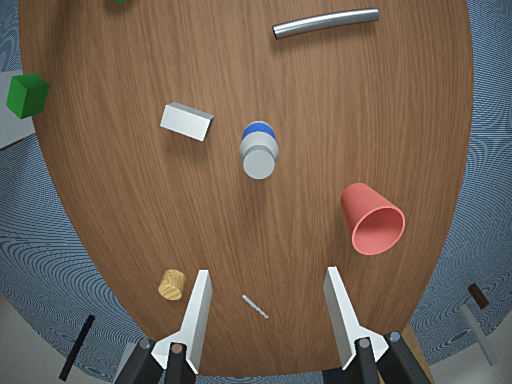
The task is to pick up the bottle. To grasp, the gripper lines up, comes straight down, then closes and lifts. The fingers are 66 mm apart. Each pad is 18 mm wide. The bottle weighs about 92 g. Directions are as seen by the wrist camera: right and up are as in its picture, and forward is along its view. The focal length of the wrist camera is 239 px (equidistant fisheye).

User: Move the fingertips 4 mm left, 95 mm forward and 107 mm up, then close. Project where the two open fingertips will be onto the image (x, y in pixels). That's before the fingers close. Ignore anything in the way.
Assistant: (224, 133) and (293, 132)

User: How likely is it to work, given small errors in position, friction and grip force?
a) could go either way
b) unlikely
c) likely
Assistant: b

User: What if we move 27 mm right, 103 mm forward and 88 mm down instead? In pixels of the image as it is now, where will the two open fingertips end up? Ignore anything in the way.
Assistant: (256, 320) and (317, 317)

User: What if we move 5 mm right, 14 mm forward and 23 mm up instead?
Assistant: (221, 237) and (328, 235)
